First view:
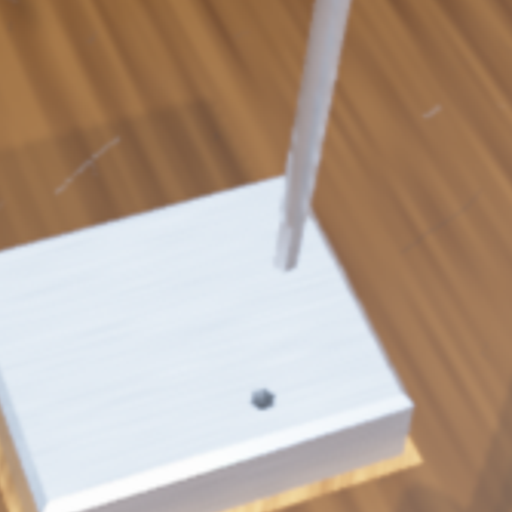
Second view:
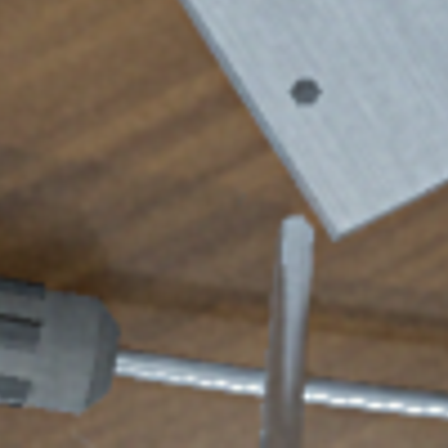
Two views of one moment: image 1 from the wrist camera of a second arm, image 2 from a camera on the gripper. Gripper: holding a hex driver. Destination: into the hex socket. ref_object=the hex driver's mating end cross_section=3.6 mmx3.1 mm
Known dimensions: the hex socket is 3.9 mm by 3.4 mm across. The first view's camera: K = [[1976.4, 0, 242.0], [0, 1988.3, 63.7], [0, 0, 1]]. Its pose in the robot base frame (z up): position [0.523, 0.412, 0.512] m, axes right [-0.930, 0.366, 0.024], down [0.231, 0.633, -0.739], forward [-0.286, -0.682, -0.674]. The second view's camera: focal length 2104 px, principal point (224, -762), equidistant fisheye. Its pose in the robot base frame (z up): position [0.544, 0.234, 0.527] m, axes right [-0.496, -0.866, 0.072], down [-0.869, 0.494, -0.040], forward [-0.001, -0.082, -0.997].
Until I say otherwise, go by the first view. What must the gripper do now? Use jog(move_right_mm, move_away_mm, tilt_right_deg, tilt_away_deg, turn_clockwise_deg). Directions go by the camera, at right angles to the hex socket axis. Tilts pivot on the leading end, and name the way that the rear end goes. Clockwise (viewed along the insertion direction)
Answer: jog(-0.9, 2.4, -2, 4, 5)
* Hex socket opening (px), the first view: (262, 399)
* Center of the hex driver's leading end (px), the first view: (284, 261)
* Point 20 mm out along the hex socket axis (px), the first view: (271, 313)
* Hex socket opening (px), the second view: (305, 92)
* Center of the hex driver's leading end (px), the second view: (295, 230)
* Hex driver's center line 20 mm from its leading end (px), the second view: (288, 331)
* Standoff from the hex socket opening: 34 mm
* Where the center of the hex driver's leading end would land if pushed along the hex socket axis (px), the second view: (285, 100)
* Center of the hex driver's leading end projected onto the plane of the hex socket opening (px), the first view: (267, 414)

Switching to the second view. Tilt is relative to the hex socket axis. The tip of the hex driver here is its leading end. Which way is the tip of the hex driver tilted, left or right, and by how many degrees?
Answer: Right, 4 degrees

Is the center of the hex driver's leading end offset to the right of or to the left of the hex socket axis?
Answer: Left
